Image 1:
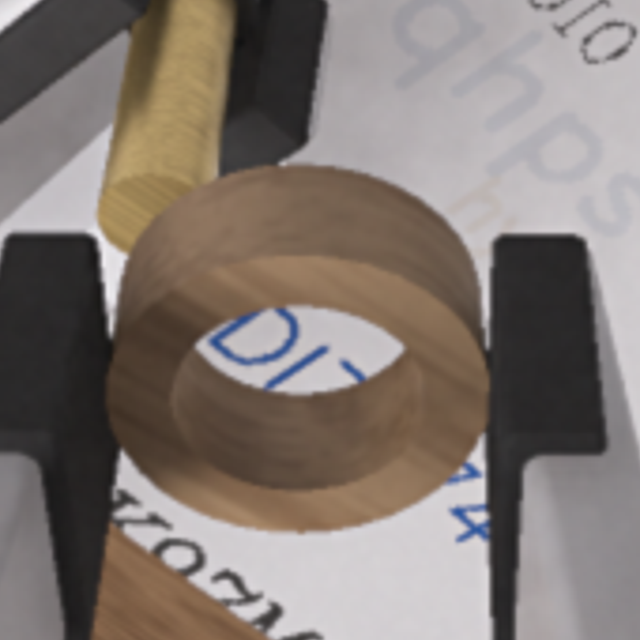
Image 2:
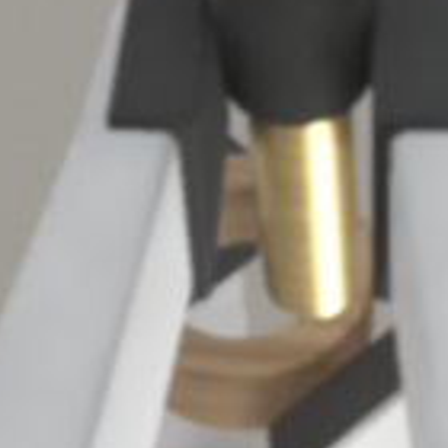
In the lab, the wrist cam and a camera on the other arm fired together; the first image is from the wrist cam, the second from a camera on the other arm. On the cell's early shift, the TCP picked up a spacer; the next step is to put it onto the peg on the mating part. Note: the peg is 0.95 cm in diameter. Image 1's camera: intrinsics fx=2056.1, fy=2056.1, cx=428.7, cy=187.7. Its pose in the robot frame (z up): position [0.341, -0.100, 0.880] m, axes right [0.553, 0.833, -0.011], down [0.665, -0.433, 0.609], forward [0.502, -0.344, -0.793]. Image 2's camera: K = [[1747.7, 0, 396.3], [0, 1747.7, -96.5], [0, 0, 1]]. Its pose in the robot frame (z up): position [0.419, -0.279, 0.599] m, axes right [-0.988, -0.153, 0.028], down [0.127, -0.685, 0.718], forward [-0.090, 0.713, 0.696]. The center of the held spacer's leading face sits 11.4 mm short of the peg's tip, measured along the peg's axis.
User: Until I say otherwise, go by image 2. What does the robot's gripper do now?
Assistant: Move the spacer 6.9 mm to the right and 10.6 mm nearer to the camera. Then push it straight on.
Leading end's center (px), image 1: (300, 305)
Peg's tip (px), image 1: (154, 218)
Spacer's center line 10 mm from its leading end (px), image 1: (299, 394)
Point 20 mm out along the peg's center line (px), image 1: (127, 387)
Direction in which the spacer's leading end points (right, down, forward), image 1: [-0.04, -0.62, 0.79]
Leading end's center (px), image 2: (243, 260)
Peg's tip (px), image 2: (311, 276)
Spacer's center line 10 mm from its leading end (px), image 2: (247, 309)
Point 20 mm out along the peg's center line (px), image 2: (319, 382)
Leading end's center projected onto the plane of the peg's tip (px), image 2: (235, 196)
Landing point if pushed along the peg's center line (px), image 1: (306, 214)

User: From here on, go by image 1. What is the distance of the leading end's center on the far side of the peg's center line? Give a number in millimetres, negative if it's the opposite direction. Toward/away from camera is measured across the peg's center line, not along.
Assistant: -2.3

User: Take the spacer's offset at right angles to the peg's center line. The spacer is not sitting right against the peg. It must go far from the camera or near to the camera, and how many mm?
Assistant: Far from the camera, by 2.3 mm.
